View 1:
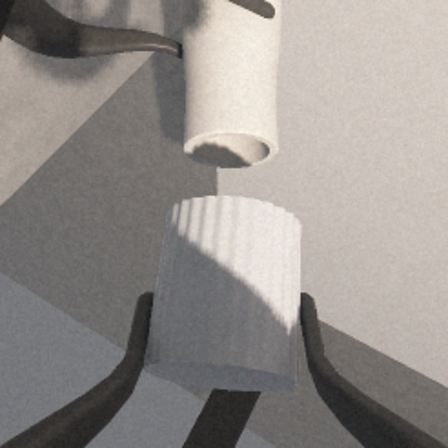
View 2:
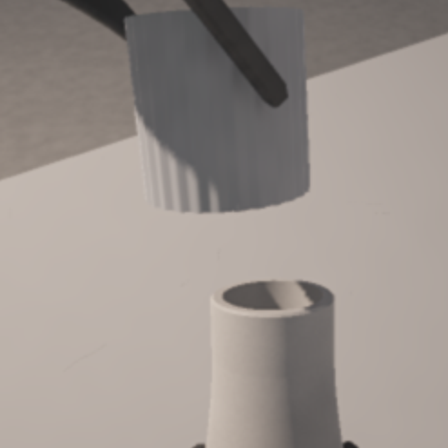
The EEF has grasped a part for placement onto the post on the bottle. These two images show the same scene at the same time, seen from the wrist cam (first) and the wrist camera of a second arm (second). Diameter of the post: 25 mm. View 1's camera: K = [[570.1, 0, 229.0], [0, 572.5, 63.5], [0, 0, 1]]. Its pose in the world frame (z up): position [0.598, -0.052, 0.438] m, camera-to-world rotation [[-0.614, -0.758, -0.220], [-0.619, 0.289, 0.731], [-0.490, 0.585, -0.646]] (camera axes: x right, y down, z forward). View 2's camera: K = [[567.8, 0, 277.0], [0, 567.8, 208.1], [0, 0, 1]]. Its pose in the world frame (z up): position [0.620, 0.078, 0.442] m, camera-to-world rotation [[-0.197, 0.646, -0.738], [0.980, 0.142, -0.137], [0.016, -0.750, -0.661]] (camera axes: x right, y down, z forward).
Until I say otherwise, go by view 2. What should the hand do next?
Swing the part's tail end 3° to the right and 7° away from the viewer, pivoting on its leading end. Shift the part 8.2 mm to the right and 3.4 mm away from the viewer. Then push it straight on.

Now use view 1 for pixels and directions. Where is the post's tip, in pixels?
(230, 151)

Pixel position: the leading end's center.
(233, 223)

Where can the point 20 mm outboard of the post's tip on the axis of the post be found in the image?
(230, 228)

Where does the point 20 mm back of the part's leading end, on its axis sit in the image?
(225, 315)

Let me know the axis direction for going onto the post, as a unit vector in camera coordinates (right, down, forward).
[0.00, -0.85, 0.52]

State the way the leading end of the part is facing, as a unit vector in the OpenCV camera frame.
[0.09, -0.80, 0.60]

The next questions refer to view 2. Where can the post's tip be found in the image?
(272, 294)

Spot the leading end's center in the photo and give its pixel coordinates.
(228, 191)

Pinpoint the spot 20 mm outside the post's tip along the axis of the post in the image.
(271, 195)

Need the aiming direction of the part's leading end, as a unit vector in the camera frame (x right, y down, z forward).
[0.05, 0.96, 0.26]

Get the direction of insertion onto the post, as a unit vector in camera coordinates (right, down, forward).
[0.01, 0.99, 0.14]

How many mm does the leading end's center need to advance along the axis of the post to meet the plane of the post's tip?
21.4 mm

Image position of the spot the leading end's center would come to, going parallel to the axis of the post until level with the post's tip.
(231, 300)

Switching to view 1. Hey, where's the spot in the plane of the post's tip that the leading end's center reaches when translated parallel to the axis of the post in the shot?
(233, 137)
